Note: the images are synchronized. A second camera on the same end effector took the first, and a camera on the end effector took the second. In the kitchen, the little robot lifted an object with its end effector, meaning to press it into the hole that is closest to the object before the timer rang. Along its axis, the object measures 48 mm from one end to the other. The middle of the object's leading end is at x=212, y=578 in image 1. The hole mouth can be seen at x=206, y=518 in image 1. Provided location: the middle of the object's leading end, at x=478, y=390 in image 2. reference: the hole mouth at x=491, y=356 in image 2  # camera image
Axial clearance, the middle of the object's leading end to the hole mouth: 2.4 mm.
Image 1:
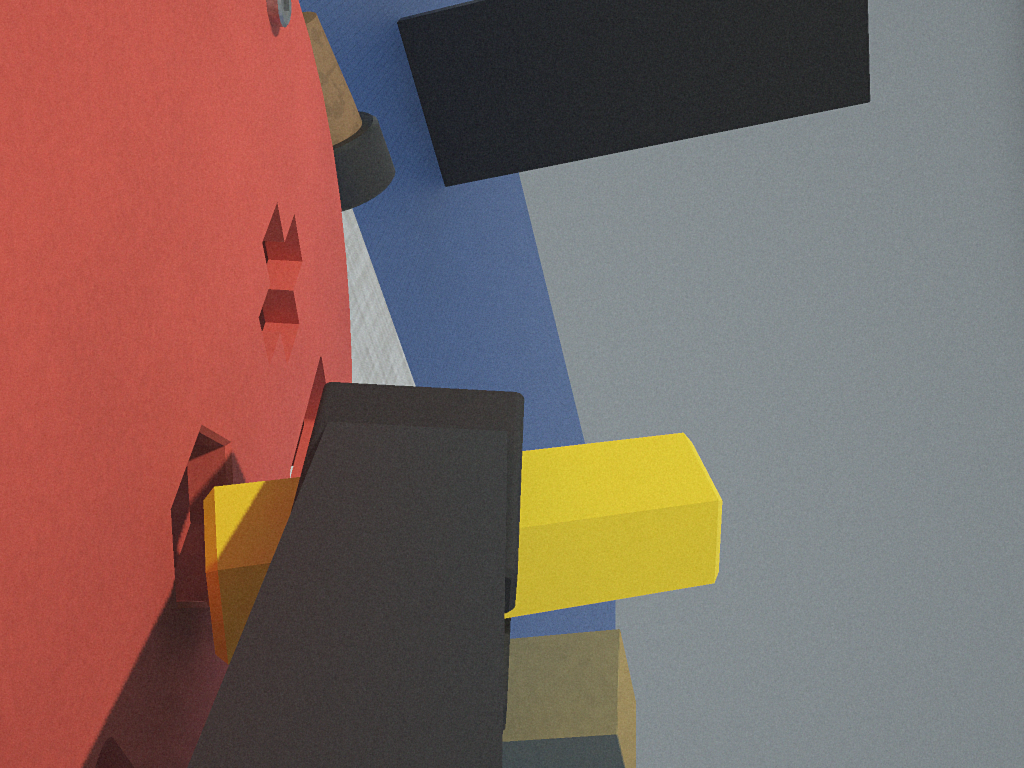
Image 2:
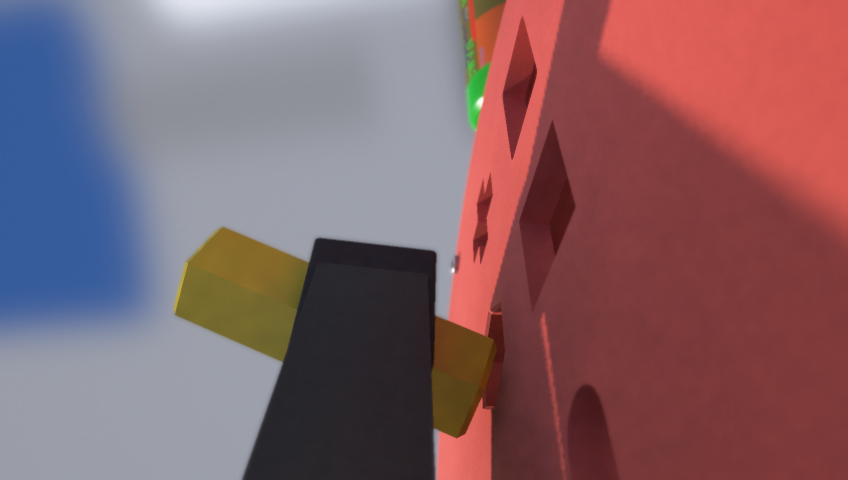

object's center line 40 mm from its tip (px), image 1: x=617, y=521
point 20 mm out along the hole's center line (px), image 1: x=413, y=530
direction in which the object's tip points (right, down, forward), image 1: [-0.96, 0.09, -0.27]
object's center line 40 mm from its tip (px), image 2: x=248, y=292
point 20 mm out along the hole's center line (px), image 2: x=370, y=344
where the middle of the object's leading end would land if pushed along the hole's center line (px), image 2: x=493, y=392
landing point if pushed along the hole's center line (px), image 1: x=186, y=577
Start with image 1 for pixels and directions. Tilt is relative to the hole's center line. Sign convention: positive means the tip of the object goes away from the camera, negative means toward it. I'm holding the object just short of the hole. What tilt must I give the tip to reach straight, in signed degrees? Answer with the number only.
13.9
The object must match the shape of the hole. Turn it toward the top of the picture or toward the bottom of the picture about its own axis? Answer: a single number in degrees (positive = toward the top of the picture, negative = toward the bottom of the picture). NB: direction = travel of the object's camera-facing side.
-1.7
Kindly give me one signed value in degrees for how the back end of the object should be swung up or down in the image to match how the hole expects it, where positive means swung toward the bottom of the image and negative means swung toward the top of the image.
+11.1°
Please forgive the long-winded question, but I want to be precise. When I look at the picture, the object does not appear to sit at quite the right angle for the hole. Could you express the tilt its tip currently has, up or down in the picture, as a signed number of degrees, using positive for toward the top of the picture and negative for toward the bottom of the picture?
-11.1°
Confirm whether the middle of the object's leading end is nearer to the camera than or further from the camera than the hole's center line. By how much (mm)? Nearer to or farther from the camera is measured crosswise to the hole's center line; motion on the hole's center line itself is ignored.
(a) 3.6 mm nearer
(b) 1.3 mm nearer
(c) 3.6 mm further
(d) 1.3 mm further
a
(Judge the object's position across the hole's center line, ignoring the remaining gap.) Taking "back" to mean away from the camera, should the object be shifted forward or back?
back
